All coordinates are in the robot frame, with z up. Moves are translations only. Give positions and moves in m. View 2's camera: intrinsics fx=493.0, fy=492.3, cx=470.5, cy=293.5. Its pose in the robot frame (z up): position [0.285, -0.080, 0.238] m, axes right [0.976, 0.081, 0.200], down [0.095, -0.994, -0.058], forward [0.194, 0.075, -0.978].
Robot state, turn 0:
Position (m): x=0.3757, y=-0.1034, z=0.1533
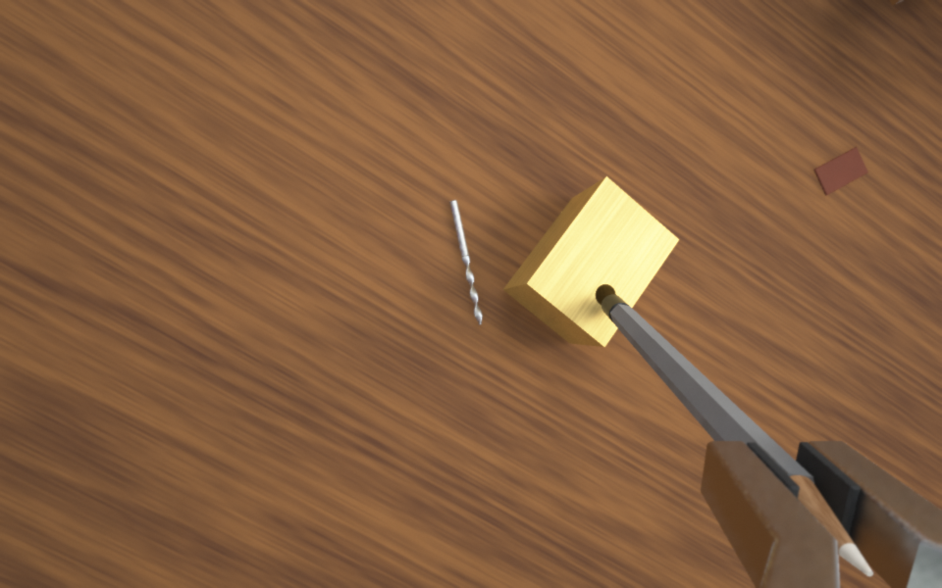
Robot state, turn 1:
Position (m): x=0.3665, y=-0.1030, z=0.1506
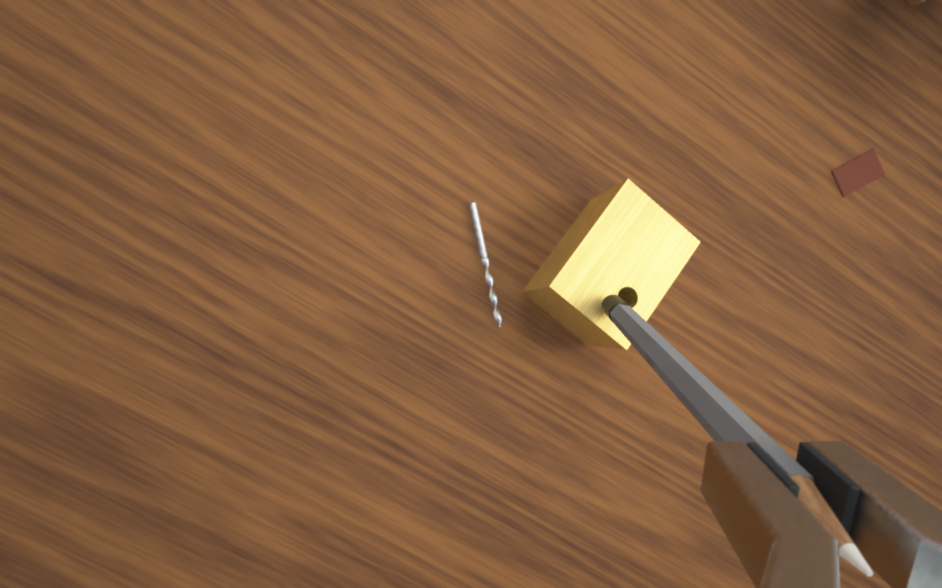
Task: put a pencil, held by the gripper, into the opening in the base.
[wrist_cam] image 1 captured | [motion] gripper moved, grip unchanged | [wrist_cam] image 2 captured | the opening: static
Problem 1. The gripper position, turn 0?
x=0.3757, y=-0.1034, z=0.1533
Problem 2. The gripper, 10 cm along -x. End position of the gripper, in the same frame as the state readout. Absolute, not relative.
x=0.2665, y=-0.1030, z=0.1506
